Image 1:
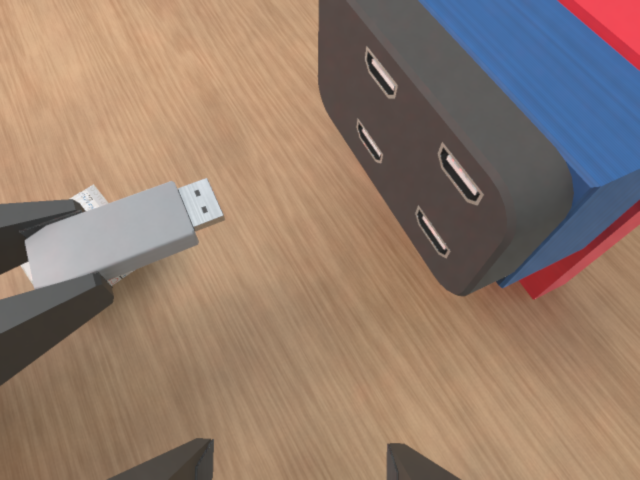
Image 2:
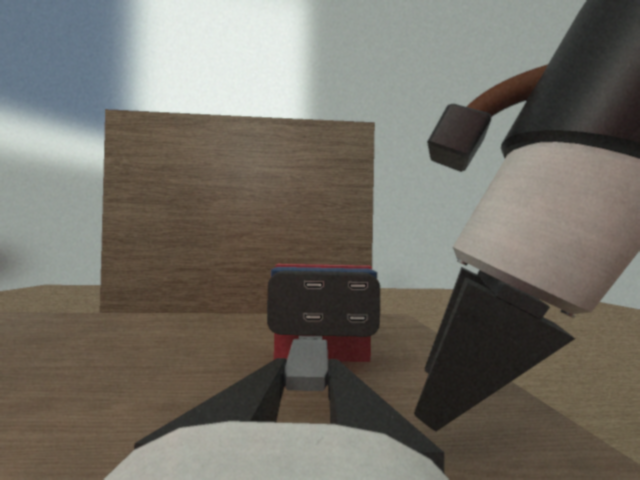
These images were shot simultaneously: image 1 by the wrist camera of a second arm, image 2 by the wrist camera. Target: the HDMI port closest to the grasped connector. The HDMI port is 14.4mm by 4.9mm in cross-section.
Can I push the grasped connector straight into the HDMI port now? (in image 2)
Yes. It's lined up and straight, so push it straight in.
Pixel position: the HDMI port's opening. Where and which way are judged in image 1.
(369, 143)
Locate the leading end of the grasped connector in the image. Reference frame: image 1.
(216, 200)
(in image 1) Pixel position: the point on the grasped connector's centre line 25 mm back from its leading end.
(130, 232)
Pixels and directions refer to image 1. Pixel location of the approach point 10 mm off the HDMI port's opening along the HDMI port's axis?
(340, 153)
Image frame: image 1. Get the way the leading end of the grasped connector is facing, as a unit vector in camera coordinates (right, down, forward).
[0.90, -0.38, 0.22]
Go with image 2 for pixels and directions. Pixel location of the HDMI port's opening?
(313, 317)
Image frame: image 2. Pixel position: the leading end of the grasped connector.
(310, 339)
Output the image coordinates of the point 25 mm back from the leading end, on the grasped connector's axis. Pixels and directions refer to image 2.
(308, 357)
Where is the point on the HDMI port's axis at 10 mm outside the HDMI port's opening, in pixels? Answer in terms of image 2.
(312, 321)
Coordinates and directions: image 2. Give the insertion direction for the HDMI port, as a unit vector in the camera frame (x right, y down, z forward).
[0.01, 0.01, 1.00]
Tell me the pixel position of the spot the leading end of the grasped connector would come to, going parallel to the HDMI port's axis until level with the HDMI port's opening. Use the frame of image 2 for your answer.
(313, 317)
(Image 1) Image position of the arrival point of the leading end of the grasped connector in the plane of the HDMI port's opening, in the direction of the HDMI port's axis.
(368, 143)
